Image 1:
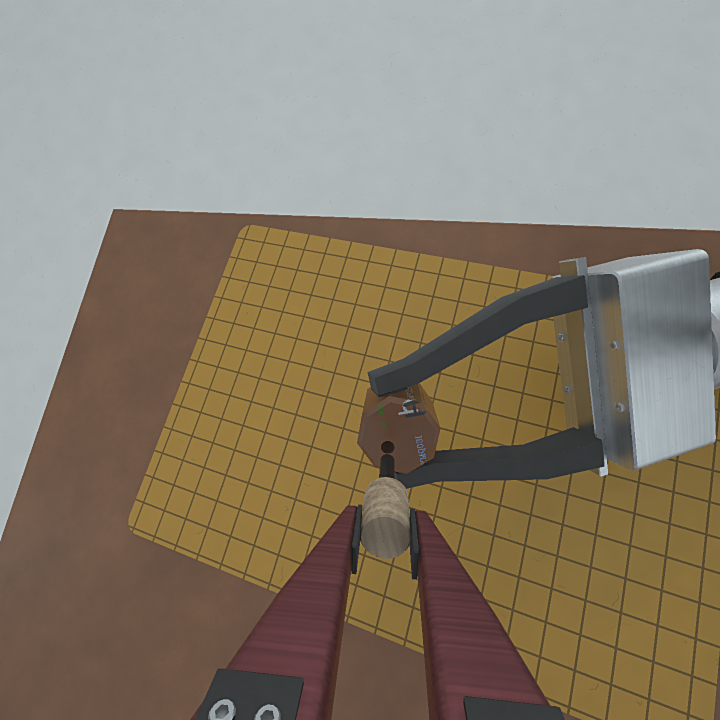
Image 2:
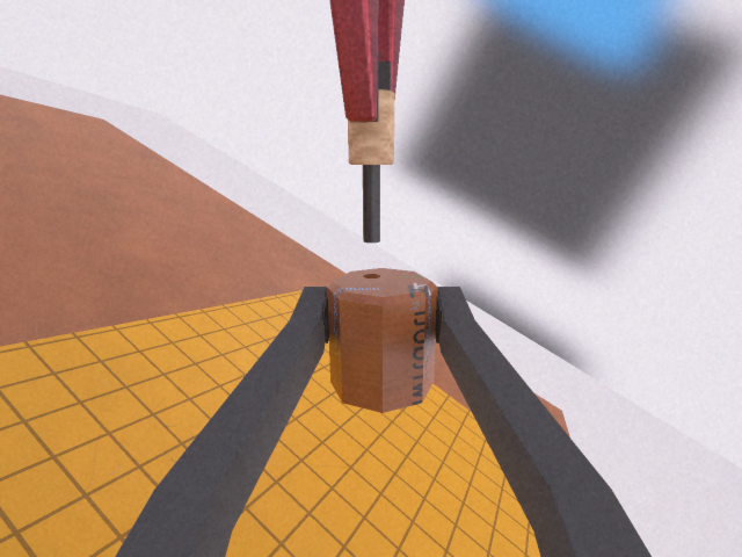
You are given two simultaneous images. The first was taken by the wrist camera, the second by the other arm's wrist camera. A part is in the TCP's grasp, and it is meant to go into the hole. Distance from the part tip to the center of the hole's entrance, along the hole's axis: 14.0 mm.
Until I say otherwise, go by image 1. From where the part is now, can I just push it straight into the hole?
Yes. It's lined up and straight, so slide it straight in.
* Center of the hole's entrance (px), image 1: (387, 447)
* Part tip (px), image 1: (387, 460)
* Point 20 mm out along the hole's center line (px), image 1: (387, 467)
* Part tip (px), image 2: (371, 241)
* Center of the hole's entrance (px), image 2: (371, 276)
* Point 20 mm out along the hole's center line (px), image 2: (371, 225)
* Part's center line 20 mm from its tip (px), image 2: (371, 188)
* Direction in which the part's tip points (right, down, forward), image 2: [0.00, 0.96, 0.28]
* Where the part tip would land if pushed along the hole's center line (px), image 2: (372, 276)
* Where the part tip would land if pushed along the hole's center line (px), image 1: (387, 447)
